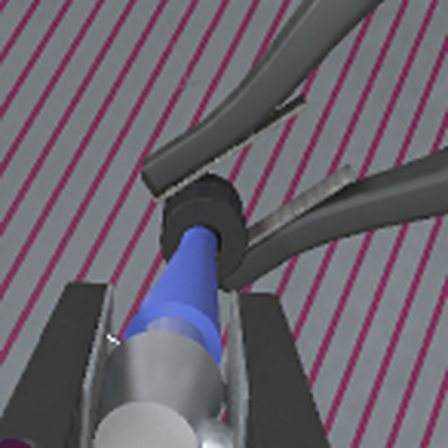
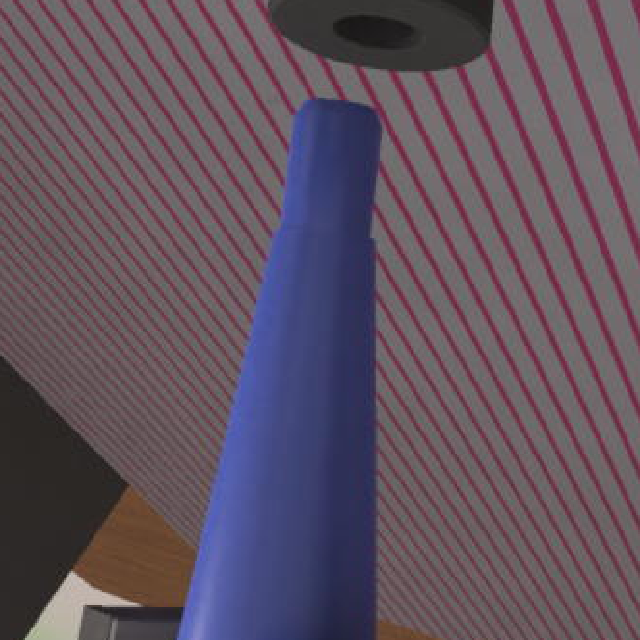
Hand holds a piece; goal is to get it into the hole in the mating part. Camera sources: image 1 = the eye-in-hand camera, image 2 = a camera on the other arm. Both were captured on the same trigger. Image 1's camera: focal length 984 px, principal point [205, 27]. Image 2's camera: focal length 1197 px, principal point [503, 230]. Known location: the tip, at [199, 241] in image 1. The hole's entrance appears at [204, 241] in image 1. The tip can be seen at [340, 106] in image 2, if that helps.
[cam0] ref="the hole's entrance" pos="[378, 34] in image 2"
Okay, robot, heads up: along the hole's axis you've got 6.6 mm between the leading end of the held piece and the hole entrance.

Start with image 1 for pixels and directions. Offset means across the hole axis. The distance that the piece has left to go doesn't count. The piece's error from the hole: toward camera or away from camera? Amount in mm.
Toward camera, 2.1 mm.
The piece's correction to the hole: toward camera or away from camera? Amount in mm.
Away from camera, 2.1 mm.
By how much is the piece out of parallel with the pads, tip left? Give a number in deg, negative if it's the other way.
-5.5
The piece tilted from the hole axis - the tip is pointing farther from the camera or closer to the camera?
Closer
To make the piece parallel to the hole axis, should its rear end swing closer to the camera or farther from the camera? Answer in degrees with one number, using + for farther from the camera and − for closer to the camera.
-4.1
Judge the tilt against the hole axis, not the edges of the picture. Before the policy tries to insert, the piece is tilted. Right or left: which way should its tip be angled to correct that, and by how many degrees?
Left, 5.9 degrees
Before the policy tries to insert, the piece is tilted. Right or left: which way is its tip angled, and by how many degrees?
Right, 5.9 degrees
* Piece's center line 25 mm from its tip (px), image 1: [185, 296]
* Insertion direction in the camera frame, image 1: [-0.01, -0.10, 1.00]
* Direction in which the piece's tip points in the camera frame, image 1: [0.09, -0.17, 0.98]
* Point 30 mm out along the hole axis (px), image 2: [331, 401]
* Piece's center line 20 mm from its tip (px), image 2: [311, 355]
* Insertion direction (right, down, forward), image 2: [0.10, -0.97, 0.21]
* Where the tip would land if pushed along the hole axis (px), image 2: [350, 29]
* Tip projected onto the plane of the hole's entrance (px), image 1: [199, 231]
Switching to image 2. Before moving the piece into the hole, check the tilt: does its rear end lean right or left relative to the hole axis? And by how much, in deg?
1.1 degrees right
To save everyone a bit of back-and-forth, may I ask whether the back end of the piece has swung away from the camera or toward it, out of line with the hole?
Away
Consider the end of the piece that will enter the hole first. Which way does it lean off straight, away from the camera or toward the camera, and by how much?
Toward the camera, 7.1°
